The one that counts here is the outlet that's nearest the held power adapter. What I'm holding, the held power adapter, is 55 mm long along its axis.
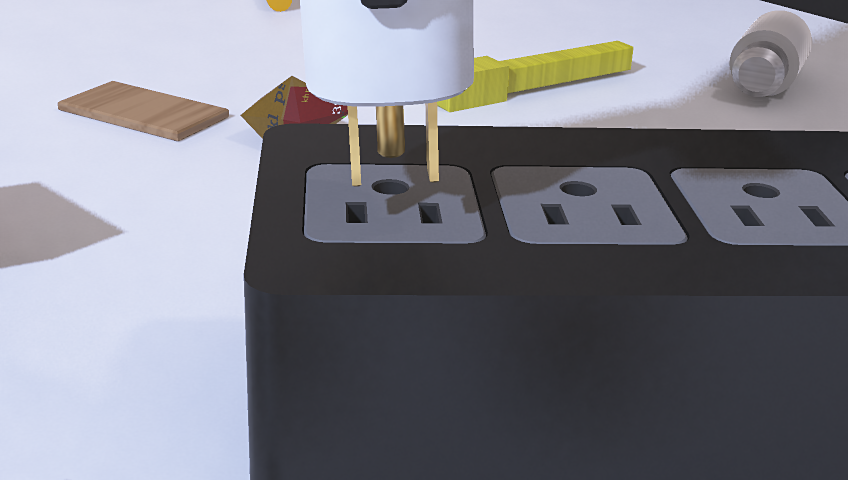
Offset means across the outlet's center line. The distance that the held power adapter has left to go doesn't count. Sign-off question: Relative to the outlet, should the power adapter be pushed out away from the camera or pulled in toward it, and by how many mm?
Out away from the camera, 4.3 mm
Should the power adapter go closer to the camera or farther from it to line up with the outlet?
Farther
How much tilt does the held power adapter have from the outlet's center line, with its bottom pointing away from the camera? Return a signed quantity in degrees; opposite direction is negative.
-1
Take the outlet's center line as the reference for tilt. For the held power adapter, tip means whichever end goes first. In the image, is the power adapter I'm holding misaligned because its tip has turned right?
Yes
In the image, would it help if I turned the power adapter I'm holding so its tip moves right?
No
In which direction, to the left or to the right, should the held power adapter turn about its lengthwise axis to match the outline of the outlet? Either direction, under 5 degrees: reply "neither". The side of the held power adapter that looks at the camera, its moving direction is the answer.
neither
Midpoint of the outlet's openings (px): [391, 200]
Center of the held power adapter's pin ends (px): [393, 166]
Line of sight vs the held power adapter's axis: 68 degrees
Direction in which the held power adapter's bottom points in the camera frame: [0.03, 0.90, 0.43]
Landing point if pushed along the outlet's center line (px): [391, 210]
